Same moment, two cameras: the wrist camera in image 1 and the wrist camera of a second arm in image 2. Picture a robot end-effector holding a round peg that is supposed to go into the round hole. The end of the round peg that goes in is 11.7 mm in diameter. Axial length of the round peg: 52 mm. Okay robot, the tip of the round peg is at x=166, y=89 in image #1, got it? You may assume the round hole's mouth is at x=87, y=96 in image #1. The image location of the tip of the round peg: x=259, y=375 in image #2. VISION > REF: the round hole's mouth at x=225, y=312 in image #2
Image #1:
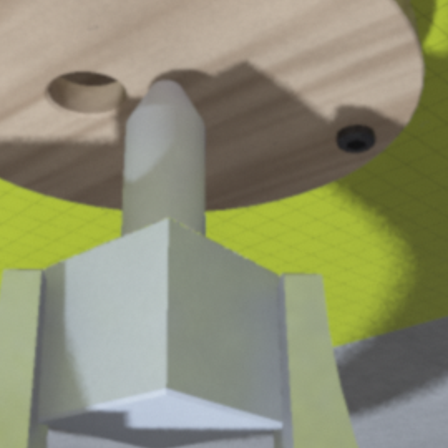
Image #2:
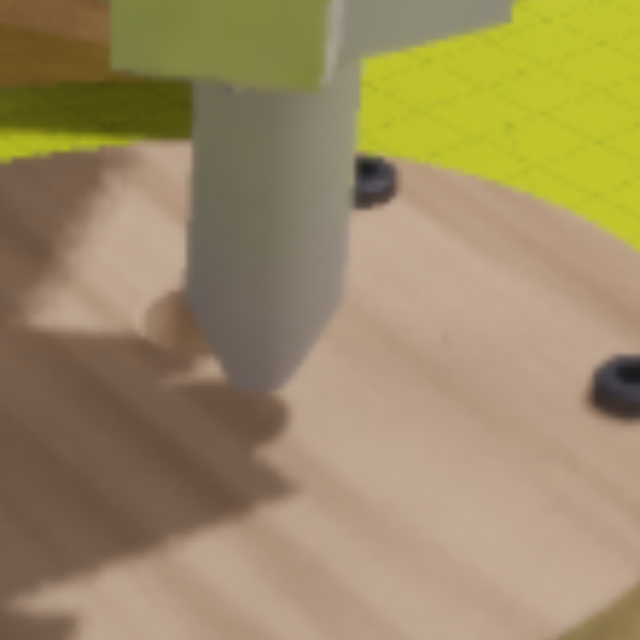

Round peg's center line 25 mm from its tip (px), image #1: x=163, y=236
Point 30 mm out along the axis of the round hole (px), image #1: x=73, y=270
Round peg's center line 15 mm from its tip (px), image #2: x=271, y=191
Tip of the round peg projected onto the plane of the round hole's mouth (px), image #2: x=258, y=400
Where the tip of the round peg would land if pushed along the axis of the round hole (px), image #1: x=166, y=78
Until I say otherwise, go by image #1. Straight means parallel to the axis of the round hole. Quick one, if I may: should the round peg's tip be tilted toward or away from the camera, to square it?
Toward
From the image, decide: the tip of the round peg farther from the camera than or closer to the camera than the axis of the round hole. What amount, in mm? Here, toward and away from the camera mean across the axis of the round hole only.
6.2 mm closer
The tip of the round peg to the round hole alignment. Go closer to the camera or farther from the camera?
Farther
